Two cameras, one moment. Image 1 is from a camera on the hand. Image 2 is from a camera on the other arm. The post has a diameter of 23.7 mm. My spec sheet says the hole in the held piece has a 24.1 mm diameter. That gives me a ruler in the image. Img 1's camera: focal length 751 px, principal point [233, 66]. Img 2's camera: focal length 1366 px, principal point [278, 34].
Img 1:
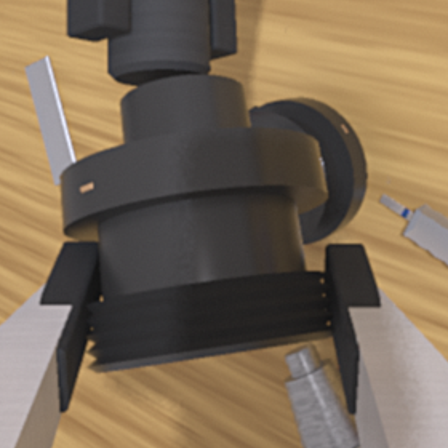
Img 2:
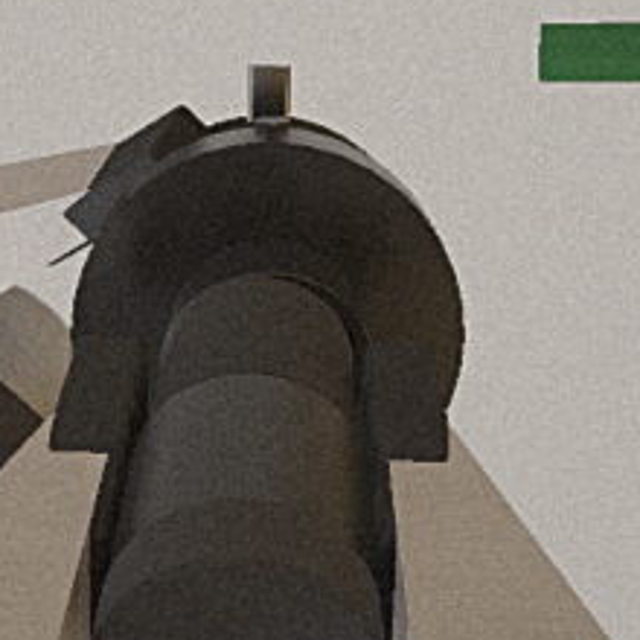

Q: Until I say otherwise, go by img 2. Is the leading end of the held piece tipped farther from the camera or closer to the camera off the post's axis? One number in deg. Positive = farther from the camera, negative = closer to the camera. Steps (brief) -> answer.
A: Leading end at [269, 378]
50 mm back along its center line: [265, 267]
If it were straight, that would be at [276, 220]
The difference has a component of 45.8 px farther from the camera
At about 5.55 px/mm, that's 45.8 / 5.55 = 8.3 mm
Its tail end leans asin(8.3 / 50) = 10° that way, so its leading end points closer to the camera
So: -10
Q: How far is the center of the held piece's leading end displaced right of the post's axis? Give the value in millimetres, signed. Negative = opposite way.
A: 1.7
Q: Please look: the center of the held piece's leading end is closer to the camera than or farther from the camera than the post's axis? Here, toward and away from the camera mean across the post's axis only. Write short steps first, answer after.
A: Img 2: leading end at [269, 378], post at [257, 357]
Img 1: leading end at [182, 96], post at [159, 78]
Let g be the gap along the axis, d the offset away from img 2's camera, and s the offset to the right in img 2
s ≈ 1.7 mm
In img 2 it looks -2.5 mm out along the axis: 0.49 g - 0.87 d + 0.01 s = -2.5
In img 1 it looks 4.1 mm out along the axis: 0.98 g - 0.16 d + 0.13 s = 4.1
Solving: g = 4.9 mm, d = 5.6 mm
So: Farther
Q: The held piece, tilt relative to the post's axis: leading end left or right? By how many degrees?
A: Right, 2 deg
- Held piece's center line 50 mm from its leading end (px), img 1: [211, 330]
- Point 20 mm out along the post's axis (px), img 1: [161, 166]
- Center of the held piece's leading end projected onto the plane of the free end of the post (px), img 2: [268, 398]
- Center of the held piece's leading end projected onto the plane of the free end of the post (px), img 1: [181, 75]
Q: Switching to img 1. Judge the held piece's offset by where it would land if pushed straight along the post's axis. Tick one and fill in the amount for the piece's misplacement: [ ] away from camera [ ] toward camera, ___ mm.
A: Toward camera, 3.2 mm
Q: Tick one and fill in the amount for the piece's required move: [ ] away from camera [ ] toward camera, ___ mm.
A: Away from camera, 3.2 mm
